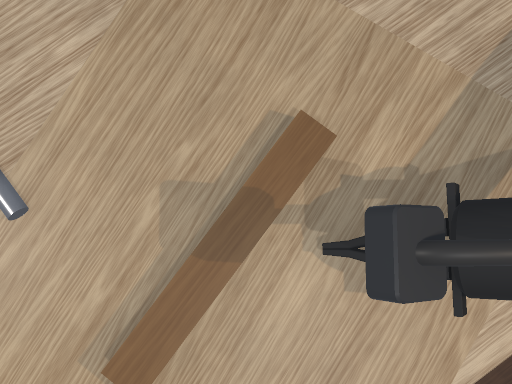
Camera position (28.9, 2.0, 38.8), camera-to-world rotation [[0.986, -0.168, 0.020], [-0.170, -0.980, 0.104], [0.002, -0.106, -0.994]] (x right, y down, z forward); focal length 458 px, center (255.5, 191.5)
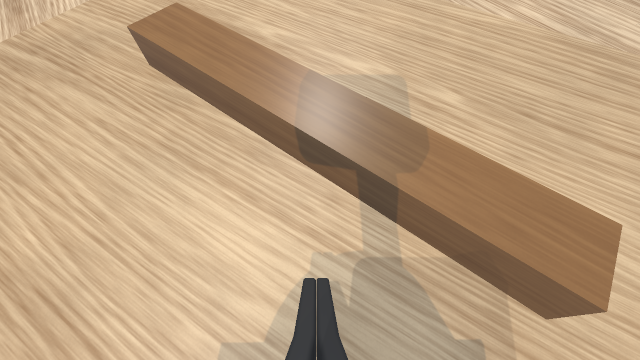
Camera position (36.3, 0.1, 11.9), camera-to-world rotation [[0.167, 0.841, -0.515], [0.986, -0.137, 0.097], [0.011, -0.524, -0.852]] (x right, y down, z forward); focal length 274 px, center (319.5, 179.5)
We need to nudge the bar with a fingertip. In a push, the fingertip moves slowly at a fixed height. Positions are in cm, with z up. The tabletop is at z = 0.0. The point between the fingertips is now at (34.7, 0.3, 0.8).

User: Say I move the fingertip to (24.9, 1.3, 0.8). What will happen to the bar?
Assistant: It slides along with almost no turn.
